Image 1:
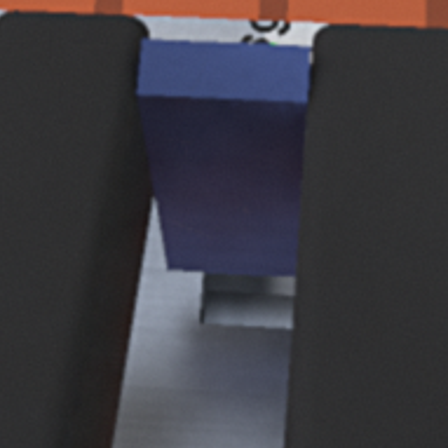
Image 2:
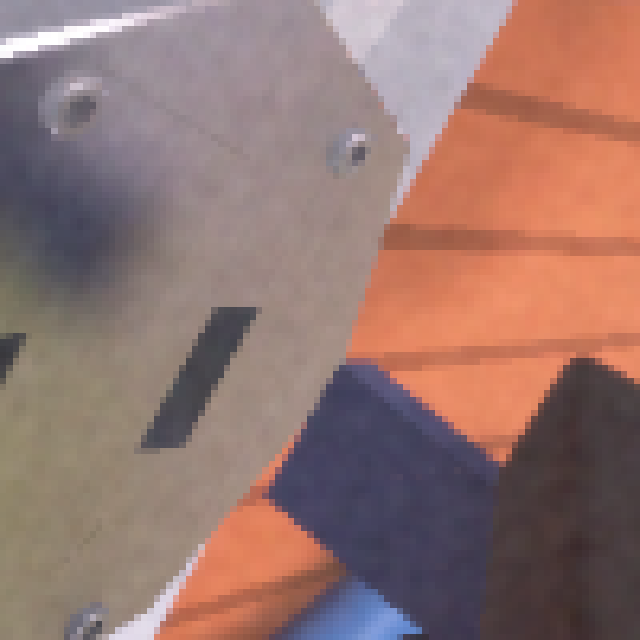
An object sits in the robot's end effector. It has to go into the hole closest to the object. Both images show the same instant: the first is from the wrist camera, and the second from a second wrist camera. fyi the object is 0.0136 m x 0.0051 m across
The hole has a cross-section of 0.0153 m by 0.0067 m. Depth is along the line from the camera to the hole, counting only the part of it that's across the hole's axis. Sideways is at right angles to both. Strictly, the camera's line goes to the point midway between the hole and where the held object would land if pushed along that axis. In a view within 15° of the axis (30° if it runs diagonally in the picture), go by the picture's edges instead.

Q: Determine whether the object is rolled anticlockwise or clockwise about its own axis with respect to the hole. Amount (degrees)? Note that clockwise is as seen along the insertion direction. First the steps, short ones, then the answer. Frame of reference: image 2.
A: Across its leading end, its midline runs from (280,492) to (355,362)
Matched to the hole, that would run from (280,492) to (355,362)
So it's rolled about 0°
So: 0 deg
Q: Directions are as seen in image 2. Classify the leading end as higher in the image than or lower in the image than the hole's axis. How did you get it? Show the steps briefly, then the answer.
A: Leading end at (317,428), hole at (198,379)
Gap along the axis ≈ 12.3 mm
Pushed straight in, it lands at (218,346)
Its miss has a component of 38.0 px toward the top of the picture
Scale that way ≈ 11.55 px/mm
Offset = 38.0 / 11.55 = 3.3 mm
So: higher
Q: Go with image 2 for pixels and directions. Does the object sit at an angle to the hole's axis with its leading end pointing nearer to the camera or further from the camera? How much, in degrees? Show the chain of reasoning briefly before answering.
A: Leading end at (317,428)
10 mm back along its center line: (402,498)
If it were straight, that would be at (402,498)
The difference has a component of 0.0 px further from the camera
At about 4.17 px/mm, that's 0.0 / 4.17 = 0.0 mm
Its back end leans asin(0.0 / 10) = 0° that way
So: 0 deg
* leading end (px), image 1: (237,250)
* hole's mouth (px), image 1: (273,296)
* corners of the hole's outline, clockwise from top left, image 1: (203,263), (346,271), (344,330), (198,323)
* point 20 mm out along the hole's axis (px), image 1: (271,225)
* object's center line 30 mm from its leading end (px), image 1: (227,122)
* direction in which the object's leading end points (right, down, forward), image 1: [0.06, 0.39, 0.92]
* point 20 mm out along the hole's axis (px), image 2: (361,515)
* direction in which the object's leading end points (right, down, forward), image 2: [-0.76, -0.56, 0.33]
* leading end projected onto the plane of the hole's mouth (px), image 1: (240,293)
